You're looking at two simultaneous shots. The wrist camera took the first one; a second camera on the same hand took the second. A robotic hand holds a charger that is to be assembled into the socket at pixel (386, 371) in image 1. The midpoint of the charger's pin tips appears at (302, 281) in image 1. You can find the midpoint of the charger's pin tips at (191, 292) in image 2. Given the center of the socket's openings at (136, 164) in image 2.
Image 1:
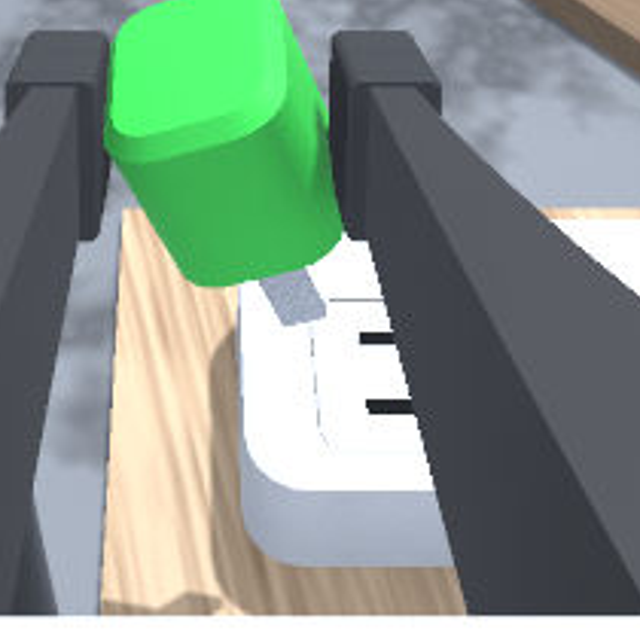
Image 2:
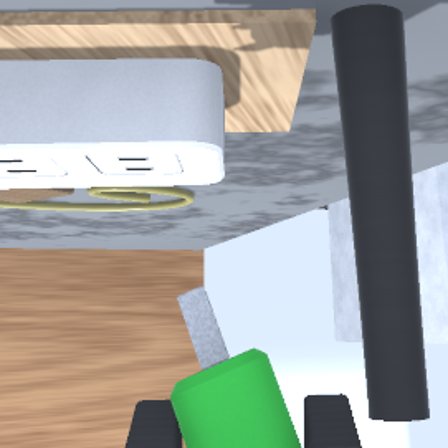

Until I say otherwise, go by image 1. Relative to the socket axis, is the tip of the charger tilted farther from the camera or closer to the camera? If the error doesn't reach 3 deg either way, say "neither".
farther

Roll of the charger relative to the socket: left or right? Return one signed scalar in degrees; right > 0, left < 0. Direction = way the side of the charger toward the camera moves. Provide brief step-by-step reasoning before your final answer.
Across its tip, its midline runs from (281, 286) to (324, 276)
Matched to the socket, that would run from (281, 286) to (324, 276)
So it's rolled about 0°
Answer: 0

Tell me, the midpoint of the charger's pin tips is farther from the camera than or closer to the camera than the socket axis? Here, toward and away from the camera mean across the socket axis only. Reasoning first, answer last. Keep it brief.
Image 1: tip at (302, 281), socket at (386, 371)
Image 2: tip at (191, 292), socket at (136, 164)
Let g be the gap along the axis, d the offset away from image 1's camera, and s the offset to the right in image 1
s ≈ -13.7 mm
In image 1 it looks 9.7 mm out along the axis: 0.59 g + 0.8 d + 0.04 s = 9.7
In image 2 it looks 30.2 mm out along the axis: 0.98 g + 0.21 d - 0.01 s = 30.2
Solving: g = 33.2 mm, d = -11.7 mm
Answer: closer

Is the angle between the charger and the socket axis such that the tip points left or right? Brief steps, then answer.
Tip at (302, 281)
30 mm back along its center line: (229, 140)
If it were straight, that would be at (314, 124)
The difference has a component of 82.2 px left
At about 8.01 px/mm, that's 82.2 / 8.01 = 10.3 mm
Its tail end leans asin(10.3 / 30) = 20° that way, so its tip points right
Answer: right
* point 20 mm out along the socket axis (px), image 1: (397, 290)
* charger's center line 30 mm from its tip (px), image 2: (237, 423)
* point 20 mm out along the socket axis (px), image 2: (133, 241)
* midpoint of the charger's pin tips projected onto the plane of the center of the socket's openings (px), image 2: (193, 155)
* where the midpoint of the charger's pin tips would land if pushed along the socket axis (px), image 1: (291, 422)
